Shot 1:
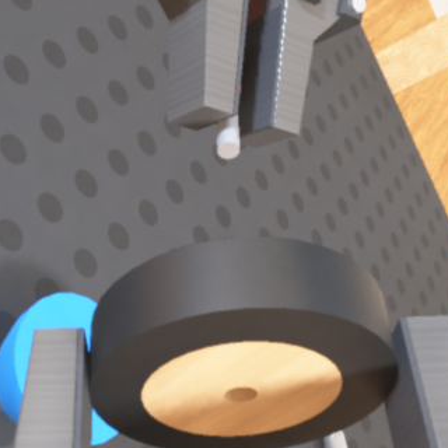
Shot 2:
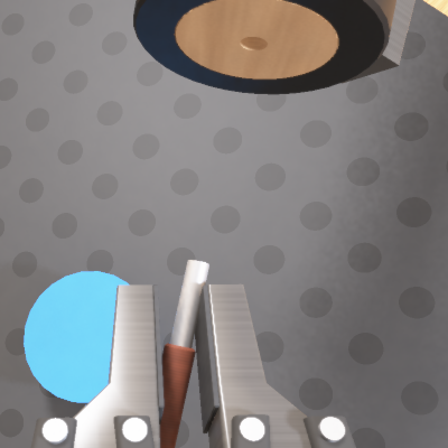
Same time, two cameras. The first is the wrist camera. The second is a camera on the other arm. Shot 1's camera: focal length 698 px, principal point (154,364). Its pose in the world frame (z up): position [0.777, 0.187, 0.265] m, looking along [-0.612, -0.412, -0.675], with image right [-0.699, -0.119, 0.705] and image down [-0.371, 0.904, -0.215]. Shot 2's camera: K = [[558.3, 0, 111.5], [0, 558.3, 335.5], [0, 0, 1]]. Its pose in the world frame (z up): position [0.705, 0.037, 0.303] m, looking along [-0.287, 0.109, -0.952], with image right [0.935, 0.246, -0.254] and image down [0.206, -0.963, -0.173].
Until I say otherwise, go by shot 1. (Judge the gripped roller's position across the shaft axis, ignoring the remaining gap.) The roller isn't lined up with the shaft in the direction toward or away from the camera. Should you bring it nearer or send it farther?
Farther
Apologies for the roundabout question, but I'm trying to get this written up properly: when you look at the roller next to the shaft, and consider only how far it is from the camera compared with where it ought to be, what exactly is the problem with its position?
It's too close to the camera
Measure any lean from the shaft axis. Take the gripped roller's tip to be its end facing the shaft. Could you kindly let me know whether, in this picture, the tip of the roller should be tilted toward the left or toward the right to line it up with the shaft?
The tip should be tilted toward the right.
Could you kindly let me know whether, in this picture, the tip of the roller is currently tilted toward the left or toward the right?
The tip is tilted toward the left.
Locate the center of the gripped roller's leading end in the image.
(234,328)
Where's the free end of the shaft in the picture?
(228,150)
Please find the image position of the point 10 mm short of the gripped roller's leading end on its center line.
(238,372)
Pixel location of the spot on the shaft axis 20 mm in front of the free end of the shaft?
(231,215)
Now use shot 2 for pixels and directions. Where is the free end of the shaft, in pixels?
(198,262)
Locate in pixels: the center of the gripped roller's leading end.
(253,43)
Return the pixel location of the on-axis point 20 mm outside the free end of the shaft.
(216,178)
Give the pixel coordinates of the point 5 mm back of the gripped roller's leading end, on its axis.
(257,21)
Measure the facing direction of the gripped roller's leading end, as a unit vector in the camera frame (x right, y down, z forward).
[-0.17, 0.98, 0.05]
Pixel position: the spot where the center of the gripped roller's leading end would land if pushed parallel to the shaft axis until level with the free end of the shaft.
(206,263)
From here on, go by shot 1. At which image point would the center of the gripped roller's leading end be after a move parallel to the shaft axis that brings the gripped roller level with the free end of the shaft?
(226,144)
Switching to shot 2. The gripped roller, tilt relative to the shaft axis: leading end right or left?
right
